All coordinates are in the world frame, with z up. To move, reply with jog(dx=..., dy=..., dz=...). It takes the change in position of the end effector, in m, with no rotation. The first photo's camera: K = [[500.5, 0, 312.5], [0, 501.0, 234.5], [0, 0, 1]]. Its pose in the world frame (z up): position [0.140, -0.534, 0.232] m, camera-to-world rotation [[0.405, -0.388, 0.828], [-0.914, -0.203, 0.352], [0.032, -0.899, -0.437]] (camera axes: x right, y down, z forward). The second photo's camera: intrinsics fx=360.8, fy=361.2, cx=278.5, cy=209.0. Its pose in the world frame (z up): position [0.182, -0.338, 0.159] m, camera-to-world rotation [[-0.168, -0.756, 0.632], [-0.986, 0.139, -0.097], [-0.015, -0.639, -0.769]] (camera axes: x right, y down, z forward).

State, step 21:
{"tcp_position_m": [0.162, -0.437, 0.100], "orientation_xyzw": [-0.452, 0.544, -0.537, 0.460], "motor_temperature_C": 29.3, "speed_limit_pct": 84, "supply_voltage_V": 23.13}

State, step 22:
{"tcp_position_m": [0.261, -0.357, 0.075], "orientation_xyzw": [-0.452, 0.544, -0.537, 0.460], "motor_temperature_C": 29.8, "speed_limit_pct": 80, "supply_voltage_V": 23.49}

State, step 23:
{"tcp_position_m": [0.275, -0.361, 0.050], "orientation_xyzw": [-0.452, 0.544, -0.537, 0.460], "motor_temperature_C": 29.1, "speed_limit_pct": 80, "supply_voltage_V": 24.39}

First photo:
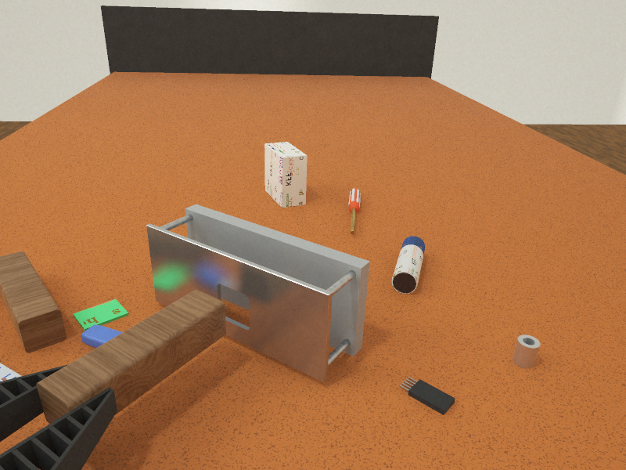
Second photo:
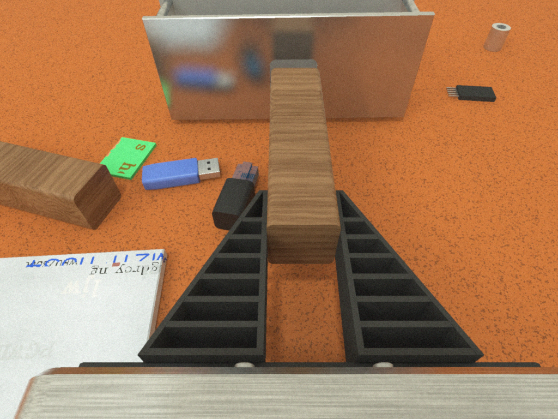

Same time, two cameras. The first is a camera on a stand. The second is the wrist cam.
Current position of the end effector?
[0.275, -0.361, 0.050]
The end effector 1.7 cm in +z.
jog(dx=0.000, dy=0.000, dz=0.017)
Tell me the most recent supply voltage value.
24.39 V
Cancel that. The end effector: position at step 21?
[0.162, -0.437, 0.100]
